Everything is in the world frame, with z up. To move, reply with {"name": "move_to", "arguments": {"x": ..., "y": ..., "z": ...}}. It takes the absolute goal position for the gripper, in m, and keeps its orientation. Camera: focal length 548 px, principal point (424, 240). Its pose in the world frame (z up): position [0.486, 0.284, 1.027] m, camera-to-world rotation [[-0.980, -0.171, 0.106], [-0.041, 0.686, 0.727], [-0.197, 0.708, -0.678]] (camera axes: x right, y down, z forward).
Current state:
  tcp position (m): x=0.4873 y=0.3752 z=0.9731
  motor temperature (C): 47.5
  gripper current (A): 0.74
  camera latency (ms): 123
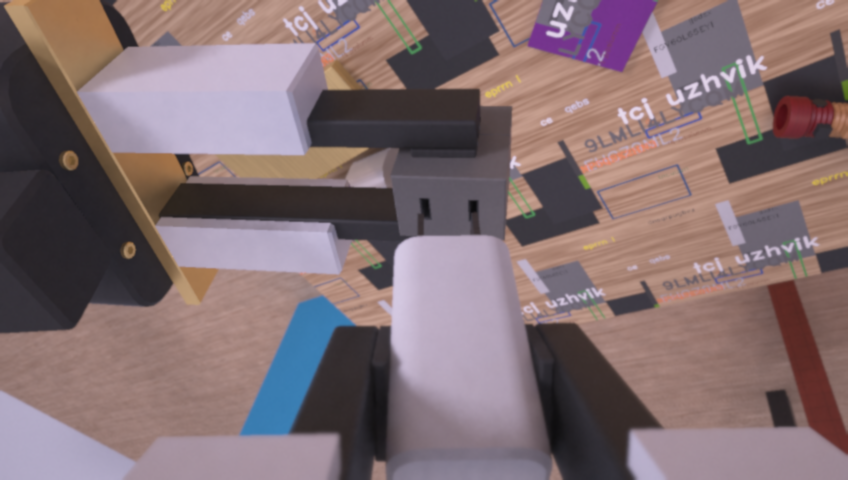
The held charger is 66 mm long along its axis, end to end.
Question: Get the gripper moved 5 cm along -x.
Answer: {"name": "move_to", "arguments": {"x": 0.4373, "y": 0.3752, "z": 0.9731}}

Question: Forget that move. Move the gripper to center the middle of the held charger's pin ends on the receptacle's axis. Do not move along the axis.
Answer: {"name": "move_to", "arguments": {"x": 0.4877, "y": 0.3815, "z": 0.9732}}
